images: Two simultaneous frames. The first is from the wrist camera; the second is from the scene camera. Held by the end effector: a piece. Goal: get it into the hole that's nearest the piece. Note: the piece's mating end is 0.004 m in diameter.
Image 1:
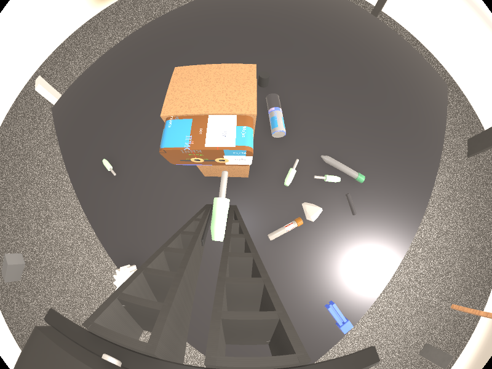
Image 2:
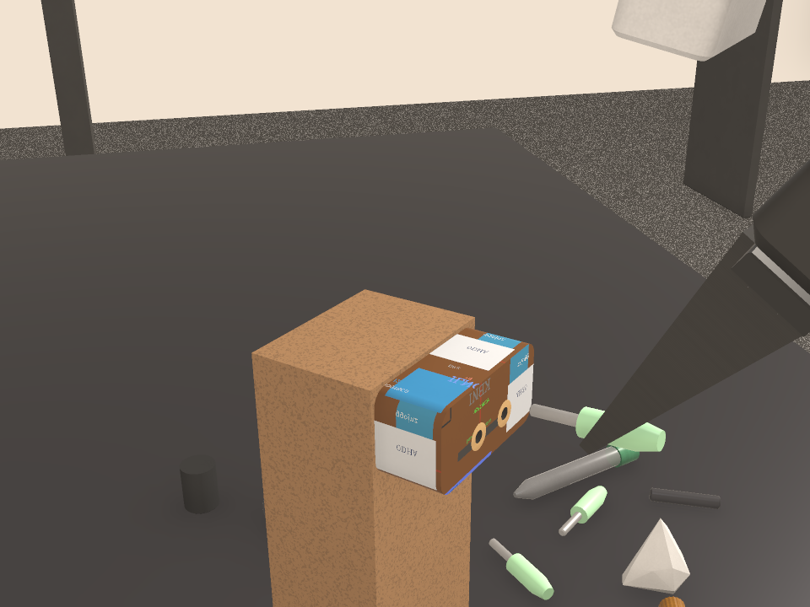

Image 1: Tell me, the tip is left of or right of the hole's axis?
Right

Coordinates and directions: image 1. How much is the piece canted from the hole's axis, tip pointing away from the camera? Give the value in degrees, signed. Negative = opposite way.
5

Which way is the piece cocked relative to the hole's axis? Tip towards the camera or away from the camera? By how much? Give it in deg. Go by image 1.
5 degrees away

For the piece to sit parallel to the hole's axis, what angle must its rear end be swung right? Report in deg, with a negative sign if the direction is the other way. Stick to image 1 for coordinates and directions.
4

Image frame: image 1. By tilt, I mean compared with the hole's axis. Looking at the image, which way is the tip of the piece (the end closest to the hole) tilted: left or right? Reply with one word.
right

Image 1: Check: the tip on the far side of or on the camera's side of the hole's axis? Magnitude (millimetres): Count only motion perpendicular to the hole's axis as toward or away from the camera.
2.9 mm to the camera's side

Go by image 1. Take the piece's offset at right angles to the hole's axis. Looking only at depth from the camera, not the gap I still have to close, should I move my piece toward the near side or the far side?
Toward the far side.
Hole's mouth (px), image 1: (221, 160)
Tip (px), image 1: (225, 171)
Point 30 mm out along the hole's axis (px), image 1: (219, 206)
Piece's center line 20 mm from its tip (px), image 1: (221, 202)
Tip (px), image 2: (531, 409)
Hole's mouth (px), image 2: (504, 413)
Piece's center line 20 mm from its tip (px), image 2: (589, 423)
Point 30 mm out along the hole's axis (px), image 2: (592, 440)
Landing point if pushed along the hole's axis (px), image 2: (508, 402)
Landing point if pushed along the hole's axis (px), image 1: (225, 159)

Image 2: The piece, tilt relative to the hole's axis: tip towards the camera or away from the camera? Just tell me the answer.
Away
